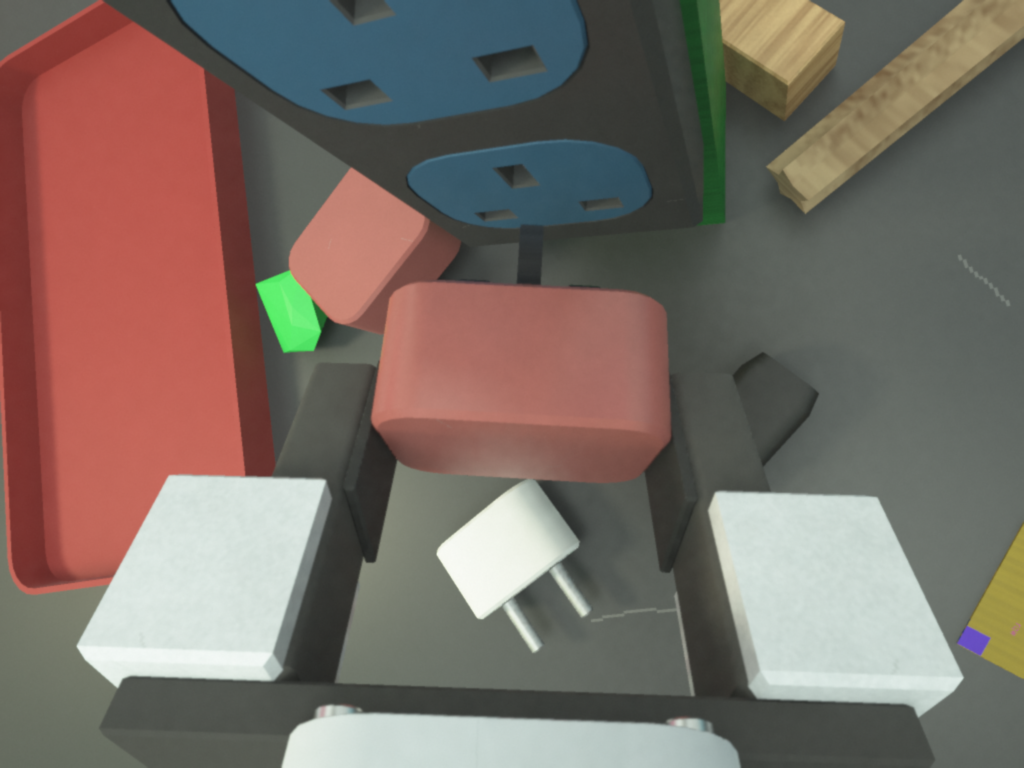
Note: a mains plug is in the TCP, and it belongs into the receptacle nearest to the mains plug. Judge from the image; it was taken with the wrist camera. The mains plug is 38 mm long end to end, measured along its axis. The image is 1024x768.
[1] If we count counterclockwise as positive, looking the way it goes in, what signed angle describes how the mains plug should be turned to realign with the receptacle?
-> 20°
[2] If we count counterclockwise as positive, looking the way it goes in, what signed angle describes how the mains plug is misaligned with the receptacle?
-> -20°
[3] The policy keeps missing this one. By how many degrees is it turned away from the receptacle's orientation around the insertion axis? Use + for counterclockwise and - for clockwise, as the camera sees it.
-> -20°
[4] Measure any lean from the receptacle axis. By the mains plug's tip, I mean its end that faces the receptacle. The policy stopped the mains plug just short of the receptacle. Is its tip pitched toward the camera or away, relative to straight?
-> Its tip is pitched away from the camera.
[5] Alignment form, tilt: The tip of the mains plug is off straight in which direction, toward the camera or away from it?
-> The tip is off straight by 18° away from the camera.
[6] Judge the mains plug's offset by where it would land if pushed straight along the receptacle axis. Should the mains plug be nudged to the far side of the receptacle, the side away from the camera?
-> No
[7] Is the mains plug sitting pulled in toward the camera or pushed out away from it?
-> Pushed out away from the camera, 2.7 mm.
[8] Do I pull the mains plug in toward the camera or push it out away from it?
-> Pull it in toward the camera, 2.7 mm.
